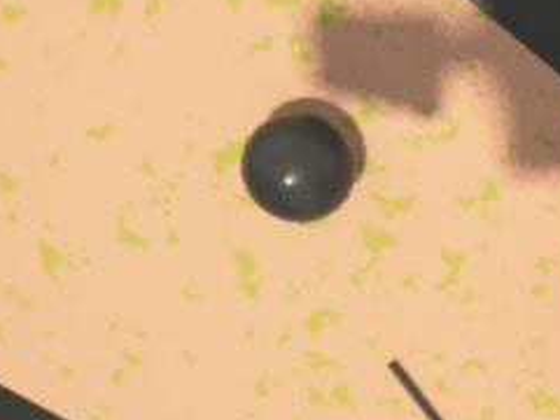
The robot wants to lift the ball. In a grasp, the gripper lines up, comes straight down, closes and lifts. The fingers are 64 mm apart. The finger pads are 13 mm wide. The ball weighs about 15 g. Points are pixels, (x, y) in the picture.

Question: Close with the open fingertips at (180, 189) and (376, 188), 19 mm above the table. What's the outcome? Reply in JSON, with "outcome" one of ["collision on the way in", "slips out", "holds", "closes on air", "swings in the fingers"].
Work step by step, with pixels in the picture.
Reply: Way in: clear.
The fingers overlap it by 16 mm from their tips.
Width at the pads: 35 mm
Once gripped, the pads press on it about 10° from head-on.
Weight: about 15 g
Center of mass: (299, 168), 7 mm horizontally from the middle of where it's gripped
The pads can hold that.
Answer: {"outcome": "holds"}
